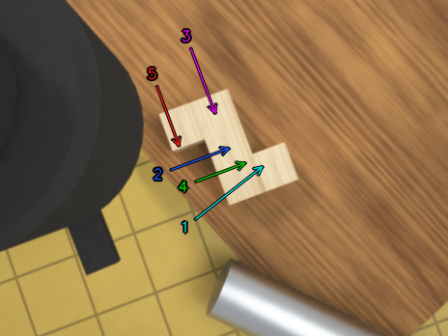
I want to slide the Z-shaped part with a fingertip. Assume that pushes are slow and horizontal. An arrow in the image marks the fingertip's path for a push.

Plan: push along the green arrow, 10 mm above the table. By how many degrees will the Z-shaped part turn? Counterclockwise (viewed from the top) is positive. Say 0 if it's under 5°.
22
